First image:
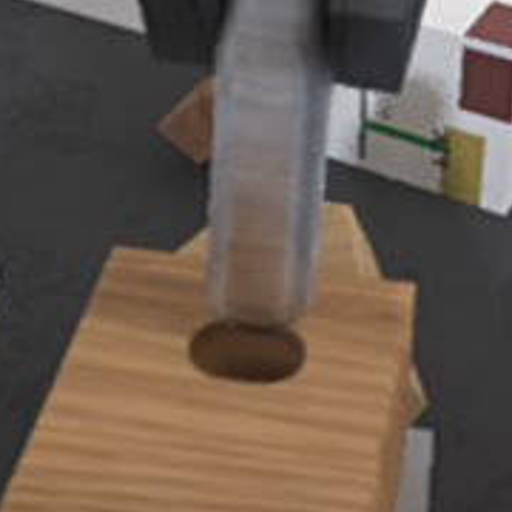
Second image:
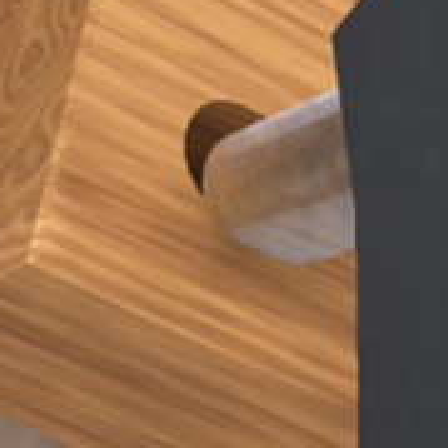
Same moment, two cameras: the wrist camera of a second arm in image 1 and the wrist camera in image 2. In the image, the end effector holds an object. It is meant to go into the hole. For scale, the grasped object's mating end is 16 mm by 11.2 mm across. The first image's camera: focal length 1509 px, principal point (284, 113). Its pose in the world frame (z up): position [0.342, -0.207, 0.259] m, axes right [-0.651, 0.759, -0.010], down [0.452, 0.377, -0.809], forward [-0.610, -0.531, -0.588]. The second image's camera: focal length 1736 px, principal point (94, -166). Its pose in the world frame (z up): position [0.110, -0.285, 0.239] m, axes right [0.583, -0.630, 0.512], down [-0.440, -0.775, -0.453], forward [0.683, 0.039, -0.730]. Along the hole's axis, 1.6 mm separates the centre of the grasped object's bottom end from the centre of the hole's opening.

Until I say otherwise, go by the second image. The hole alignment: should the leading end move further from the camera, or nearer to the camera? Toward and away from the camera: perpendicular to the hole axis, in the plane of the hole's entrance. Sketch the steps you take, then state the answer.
The second image: leading end at (252, 205), hole at (255, 168)
The first image: leading end at (258, 320), hole at (247, 350)
Let g be the gap along the axis, d the offset away from the second image's camera, and s the offset downward in the second image
s ≈ 3.0 mm
In the second image it looks -2.0 mm out along the axis: 0.66 g + 0.75 d - 0.01 s = -2.0
In the first image it looks 4.4 mm out along the axis: 0.71 g - 0.37 d + 0.6 s = 4.4
Solving: g = 1.6 mm, d = -4.0 mm
Answer: Further
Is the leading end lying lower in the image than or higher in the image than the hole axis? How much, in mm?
Lower, 3.0 mm
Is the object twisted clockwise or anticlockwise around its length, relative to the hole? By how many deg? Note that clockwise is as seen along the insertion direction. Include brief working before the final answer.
Across its leading end, its midline runs from (245, 236) to (258, 174)
Matched to the hole, that would run from (244, 236) to (259, 174)
So it's rolled about 1° anticlockwise
Answer: Anticlockwise, 1°
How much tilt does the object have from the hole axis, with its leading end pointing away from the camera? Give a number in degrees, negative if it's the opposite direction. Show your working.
If it were straight, the object would be seen about 41° from end-on
It's seen about 33° from end-on
Its rear end leans 41 - 33 = 8° nearer to the camera, so its leading end points further from the camera
Answer: 8
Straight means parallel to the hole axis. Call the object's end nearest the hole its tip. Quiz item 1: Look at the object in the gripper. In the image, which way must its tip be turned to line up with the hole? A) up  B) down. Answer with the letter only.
B
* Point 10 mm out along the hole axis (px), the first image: (245, 300)
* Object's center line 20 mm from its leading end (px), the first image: (265, 205)
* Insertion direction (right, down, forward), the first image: [0.01, 0.81, 0.59]
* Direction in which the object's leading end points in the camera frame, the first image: [-0.06, 0.88, 0.48]
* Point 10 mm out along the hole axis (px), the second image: (313, 137)
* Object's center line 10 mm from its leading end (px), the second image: (305, 185)
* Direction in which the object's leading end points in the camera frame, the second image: [-0.44, 0.36, 0.82]
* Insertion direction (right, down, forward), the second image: [-0.51, 0.45, 0.73]
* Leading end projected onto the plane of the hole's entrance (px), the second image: (243, 209)
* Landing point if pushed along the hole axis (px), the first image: (258, 327)
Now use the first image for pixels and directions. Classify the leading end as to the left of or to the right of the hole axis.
Right
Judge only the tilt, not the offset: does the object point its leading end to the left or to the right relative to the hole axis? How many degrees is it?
Left, 4°
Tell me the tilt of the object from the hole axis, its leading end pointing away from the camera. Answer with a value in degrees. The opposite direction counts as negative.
-7
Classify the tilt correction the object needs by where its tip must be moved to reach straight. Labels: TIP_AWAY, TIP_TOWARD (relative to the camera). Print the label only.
TIP_AWAY
